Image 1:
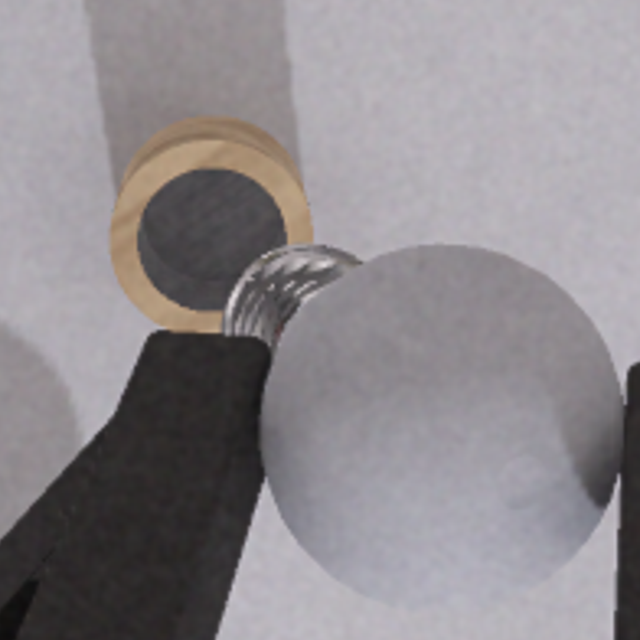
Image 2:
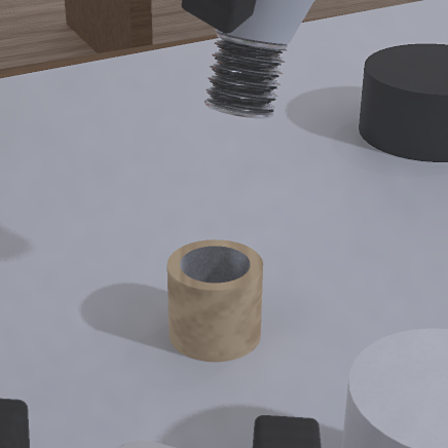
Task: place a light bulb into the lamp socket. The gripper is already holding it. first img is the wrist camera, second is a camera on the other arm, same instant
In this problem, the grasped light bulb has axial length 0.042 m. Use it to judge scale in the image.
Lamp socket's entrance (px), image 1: (212, 240)
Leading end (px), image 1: (299, 321)
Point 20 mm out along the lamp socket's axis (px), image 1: (212, 286)
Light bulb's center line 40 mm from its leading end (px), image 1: (508, 473)
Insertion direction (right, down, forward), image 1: [-0.16, -0.15, 0.98]
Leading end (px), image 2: (238, 110)
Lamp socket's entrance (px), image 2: (215, 263)
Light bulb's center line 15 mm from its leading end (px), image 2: (253, 31)
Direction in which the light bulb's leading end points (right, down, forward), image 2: [-0.16, 0.93, 0.34]
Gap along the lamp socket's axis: 31 mm
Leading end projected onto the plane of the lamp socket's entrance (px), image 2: (236, 249)
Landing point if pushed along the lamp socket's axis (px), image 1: (285, 244)
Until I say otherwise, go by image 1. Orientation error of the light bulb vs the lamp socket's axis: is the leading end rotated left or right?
Left
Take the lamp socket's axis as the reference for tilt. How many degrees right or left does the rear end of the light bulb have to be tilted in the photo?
17° left.
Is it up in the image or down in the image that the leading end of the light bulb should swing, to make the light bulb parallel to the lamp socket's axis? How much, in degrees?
Down, 1 degree
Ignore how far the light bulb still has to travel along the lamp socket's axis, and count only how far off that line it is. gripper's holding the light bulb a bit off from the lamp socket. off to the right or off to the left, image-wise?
to the right
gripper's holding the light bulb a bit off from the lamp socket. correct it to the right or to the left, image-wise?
to the left
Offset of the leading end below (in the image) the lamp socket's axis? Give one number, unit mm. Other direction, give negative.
1
